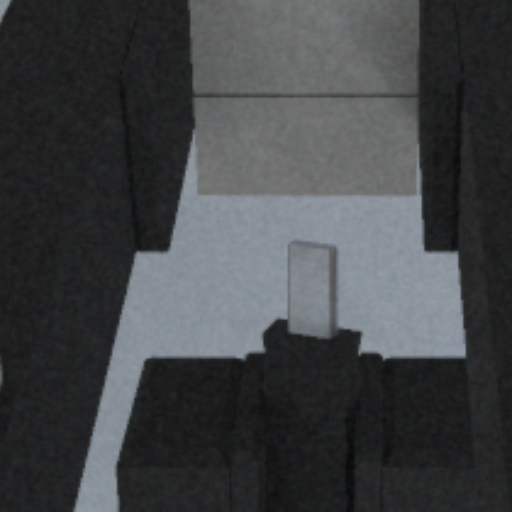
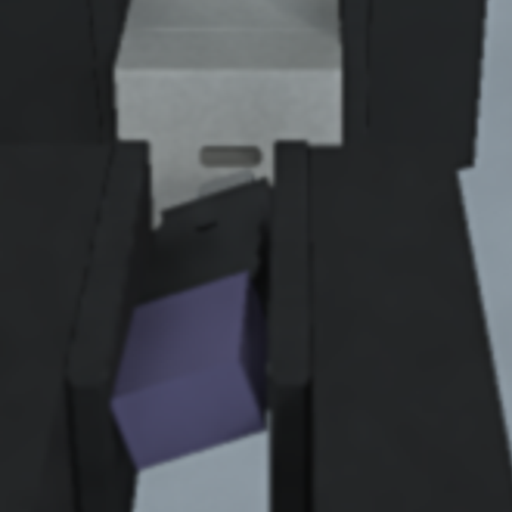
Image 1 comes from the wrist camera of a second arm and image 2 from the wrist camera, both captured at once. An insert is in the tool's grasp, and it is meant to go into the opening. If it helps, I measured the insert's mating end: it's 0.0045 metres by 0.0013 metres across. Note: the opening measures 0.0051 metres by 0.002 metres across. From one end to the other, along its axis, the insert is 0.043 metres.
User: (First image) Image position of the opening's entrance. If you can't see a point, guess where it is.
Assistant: x=311, y=156
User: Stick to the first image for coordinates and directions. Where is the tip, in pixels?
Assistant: x=312, y=245
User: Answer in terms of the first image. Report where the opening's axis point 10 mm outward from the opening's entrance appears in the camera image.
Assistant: x=313, y=257
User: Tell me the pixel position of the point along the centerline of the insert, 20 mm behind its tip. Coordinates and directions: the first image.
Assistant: x=311, y=458
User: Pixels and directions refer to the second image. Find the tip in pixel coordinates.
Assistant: x=227, y=183
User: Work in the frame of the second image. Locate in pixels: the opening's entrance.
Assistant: x=230, y=156
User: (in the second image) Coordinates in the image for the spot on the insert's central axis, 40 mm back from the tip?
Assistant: x=191, y=394
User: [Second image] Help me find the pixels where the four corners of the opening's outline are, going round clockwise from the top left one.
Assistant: x=198, y=145, x=261, y=145, x=261, y=167, x=199, y=167
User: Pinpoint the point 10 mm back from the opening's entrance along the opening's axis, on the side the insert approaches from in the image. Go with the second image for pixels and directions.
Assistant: x=225, y=214
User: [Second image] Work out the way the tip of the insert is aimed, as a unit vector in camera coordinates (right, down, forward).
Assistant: [-0.01, -0.31, 0.95]
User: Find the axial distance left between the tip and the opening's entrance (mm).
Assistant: 7.9 mm
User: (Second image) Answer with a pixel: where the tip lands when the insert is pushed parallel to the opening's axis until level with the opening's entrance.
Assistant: x=230, y=139
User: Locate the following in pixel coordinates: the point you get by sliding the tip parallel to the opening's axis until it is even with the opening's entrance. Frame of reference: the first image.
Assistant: x=311, y=164
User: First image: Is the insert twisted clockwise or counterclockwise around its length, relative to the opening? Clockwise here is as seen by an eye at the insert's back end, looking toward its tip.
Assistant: counterclockwise
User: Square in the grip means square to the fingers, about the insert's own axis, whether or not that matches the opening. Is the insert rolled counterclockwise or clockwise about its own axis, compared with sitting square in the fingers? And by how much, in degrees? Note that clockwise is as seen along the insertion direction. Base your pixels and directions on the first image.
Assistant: counterclockwise, 19°
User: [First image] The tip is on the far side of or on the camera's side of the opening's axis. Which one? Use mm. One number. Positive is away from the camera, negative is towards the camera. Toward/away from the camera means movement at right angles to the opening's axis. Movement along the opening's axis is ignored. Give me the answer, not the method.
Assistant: -1.5
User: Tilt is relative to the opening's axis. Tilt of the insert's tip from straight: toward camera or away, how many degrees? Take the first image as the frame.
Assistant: Away, 10°
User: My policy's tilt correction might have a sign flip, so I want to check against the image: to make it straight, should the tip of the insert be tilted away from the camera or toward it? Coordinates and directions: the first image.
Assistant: The tip should be tilted toward the camera.
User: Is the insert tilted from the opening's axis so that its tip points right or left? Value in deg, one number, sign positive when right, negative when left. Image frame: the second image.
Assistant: +1
